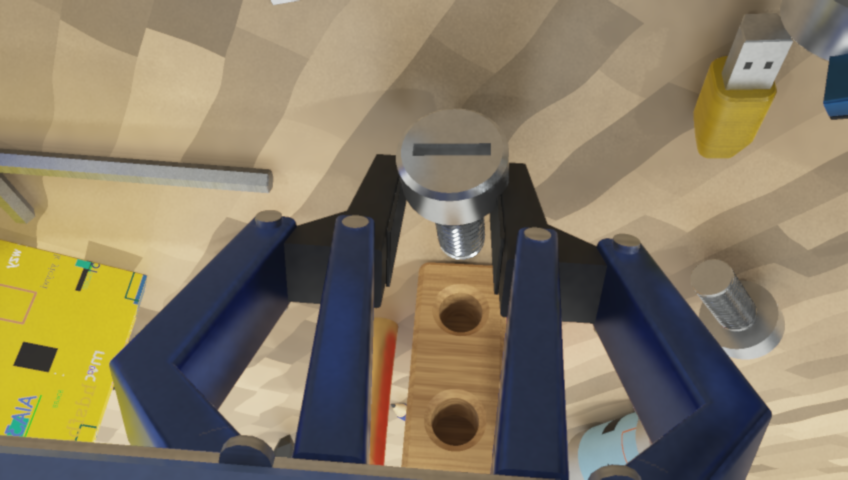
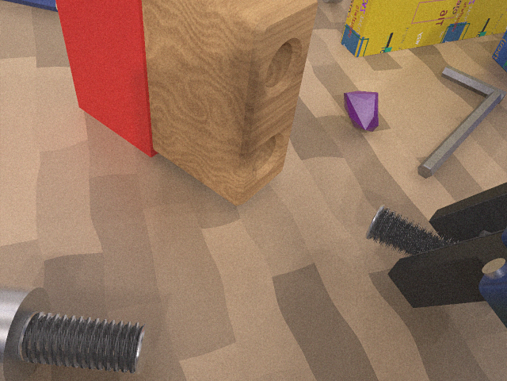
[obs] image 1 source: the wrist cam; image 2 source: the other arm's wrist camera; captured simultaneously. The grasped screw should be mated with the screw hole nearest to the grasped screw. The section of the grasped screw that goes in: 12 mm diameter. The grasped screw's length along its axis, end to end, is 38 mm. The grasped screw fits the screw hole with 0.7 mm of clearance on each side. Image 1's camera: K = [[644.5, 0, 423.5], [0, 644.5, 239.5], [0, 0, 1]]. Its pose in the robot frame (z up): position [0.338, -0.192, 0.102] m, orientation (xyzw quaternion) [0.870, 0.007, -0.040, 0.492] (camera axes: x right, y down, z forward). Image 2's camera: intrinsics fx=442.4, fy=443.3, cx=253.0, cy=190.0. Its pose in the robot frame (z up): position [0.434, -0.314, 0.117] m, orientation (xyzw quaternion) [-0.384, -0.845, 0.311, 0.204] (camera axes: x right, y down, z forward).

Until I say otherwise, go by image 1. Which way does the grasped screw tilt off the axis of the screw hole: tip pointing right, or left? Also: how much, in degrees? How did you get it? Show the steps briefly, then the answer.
Tip at [461, 239]
30 mm back along its center line: [454, 172]
If it were straight, that would be at [464, 166]
The difference has a component of 10.3 px left
At about 4.75 px/mm, that's 10.3 / 4.75 = 2.2 mm
Its back end leans asin(2.2 / 30) = 4° that way, so its tip points right
So: right, 4°
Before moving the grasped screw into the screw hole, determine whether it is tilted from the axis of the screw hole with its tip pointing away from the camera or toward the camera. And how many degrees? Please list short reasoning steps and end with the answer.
Tip at [461, 239]
30 mm back along its center line: [454, 172]
If it were straight, that would be at [464, 166]
The difference has a component of 6.5 px toward the camera
At about 3.79 px/mm, that's 6.5 / 3.79 = 1.7 mm
Its back end leans asin(1.7 / 30) = 3° that way, so its tip points away from the camera
So: away, 3°
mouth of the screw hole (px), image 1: [460, 309]
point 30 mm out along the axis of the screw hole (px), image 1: [463, 261]
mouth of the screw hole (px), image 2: [268, 156]
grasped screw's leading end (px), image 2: [373, 221]
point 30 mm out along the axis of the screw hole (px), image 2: [344, 203]
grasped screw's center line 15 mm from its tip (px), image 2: [421, 244]
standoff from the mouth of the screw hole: 40.2 mm
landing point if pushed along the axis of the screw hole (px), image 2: [269, 157]
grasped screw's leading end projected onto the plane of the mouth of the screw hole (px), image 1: [459, 307]
